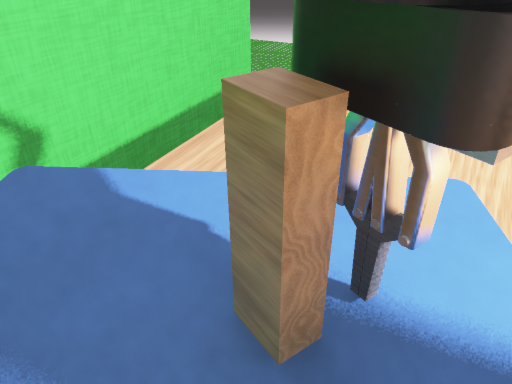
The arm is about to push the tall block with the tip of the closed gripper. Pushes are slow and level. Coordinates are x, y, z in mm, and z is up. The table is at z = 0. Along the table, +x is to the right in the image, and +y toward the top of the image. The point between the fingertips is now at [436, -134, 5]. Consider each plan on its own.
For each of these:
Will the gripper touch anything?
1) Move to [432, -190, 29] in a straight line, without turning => Yes.
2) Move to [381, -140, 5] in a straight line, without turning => Yes.
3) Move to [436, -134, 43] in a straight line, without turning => No.
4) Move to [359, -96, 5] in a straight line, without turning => Yes.
